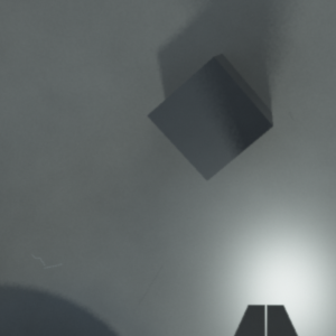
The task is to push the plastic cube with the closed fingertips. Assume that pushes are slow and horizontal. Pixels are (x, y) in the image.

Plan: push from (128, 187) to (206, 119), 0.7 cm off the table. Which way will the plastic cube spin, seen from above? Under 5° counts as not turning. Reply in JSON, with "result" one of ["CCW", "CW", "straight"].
{"result": "straight"}
